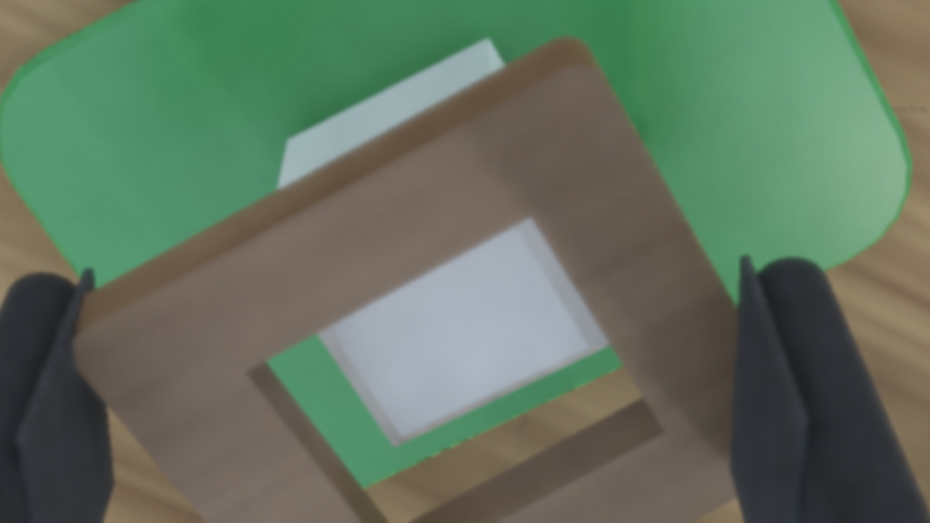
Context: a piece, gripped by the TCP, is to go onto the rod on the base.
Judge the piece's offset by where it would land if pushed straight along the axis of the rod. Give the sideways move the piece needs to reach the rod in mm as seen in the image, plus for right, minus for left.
-1 mm
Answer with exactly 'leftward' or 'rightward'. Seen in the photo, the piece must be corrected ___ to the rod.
leftward
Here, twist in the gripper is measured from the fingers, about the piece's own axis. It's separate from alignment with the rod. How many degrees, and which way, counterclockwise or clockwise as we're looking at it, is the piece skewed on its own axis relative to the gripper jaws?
27.2 degrees counterclockwise
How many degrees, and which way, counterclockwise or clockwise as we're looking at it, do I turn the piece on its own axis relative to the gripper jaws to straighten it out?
27.2 degrees clockwise
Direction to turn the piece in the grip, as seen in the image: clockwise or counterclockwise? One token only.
clockwise
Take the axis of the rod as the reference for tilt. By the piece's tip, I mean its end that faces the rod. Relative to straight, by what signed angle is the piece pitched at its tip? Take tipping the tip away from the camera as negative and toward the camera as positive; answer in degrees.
+4.0°
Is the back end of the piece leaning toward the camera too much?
No
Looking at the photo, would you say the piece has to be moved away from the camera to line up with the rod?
No
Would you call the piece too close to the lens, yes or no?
No
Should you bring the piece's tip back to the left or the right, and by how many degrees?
The right, 7.8°
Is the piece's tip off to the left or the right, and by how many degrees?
The left, 7.8°
